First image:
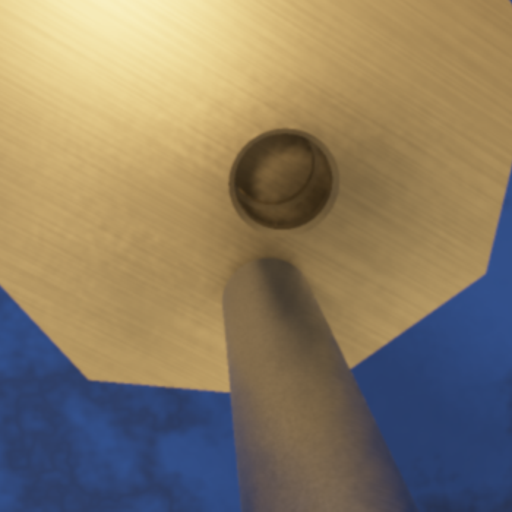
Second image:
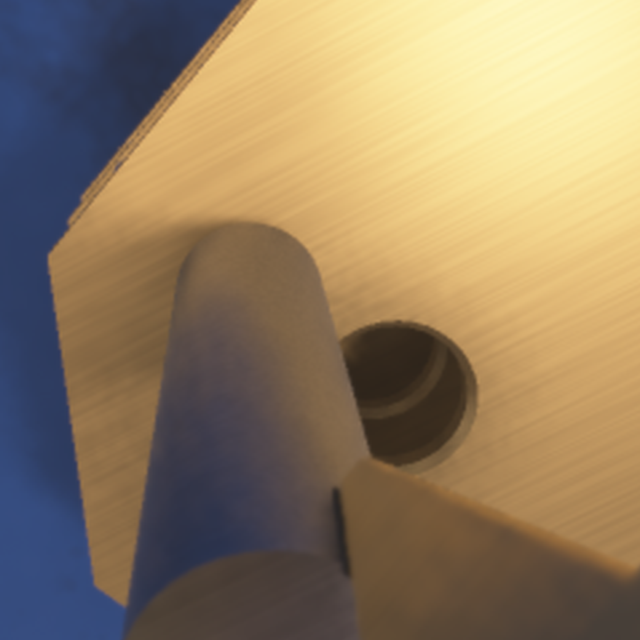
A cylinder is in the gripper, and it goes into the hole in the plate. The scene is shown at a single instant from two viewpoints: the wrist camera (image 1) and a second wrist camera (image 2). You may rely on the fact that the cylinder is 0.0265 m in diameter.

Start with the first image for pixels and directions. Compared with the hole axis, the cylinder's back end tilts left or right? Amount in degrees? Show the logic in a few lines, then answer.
Tip at (267, 300)
50 mm back along its center line: (298, 412)
If it were straight, that would be at (293, 412)
The difference has a component of 4.6 px right
At about 4.98 px/mm, that's 4.6 / 4.98 = 0.9 mm
Its back end leans asin(0.9 / 50) = 1° that way, so its tip points left
Answer: right, 1 deg
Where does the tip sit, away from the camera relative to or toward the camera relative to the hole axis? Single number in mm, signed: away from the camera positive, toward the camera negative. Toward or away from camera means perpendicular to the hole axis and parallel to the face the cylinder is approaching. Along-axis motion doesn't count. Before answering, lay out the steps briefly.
The first image: tip at (267, 300), hole at (284, 183)
The second image: tip at (249, 293), hole at (393, 401)
Let g be the gap along the axis, d the offset away from the first image's camera, and s the offset to the right in the first image
s ≈ -16.1 mm
In the first image it looks 26.9 mm out along the axis: 0.27 g + 0.94 d + 0.19 s = 26.9
In the second image it looks -26.9 mm out along the axis: 0.43 g - 0.5 d + 0.75 s = -26.9
Solving: g = 1.9 mm, d = 31.3 mm
Answer: 31.3
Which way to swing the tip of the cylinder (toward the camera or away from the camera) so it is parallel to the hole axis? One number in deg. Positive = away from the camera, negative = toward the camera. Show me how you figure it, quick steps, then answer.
Tip at (267, 300)
50 mm back along its center line: (298, 412)
If it were straight, that would be at (293, 412)
The difference has a component of 1.6 px away from the camera
At about 4.39 px/mm, that's 1.6 / 4.39 = 0.4 mm
Its back end leans asin(0.4 / 50) = 0° that way
Answer: 0
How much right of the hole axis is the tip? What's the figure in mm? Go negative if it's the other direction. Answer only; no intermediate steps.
-16.1
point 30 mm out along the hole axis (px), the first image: (302, 214)
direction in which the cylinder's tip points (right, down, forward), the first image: [-0.09, -0.19, 0.98]
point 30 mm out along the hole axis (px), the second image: (424, 478)
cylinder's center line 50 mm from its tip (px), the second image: (256, 414)
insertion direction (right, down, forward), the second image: [-0.02, -0.22, 0.98]
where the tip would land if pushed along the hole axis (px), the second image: (248, 289)
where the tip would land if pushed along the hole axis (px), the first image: (266, 297)
